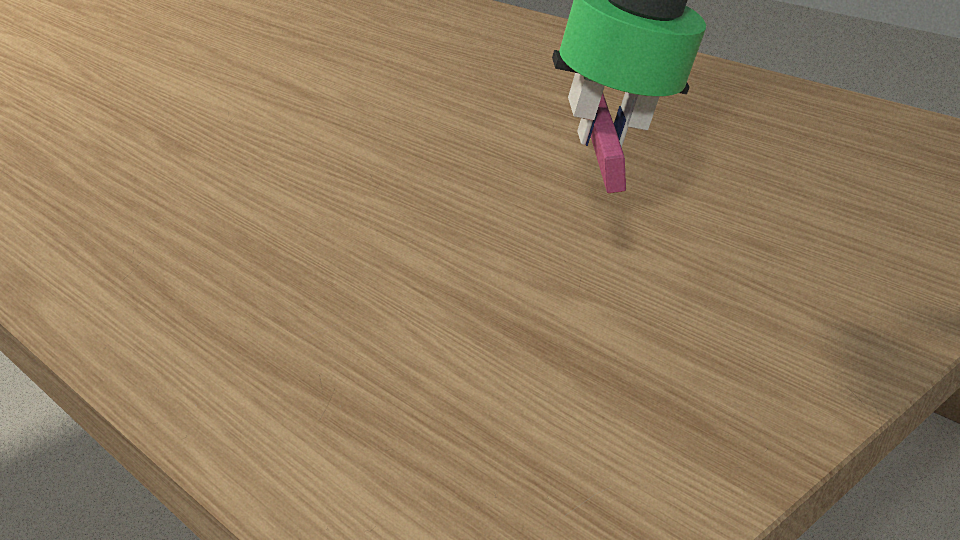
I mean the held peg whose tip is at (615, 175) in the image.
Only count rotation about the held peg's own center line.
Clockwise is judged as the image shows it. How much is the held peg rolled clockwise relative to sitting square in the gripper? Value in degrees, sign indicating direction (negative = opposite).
-20

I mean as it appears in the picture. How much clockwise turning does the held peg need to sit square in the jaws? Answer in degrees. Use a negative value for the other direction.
+20
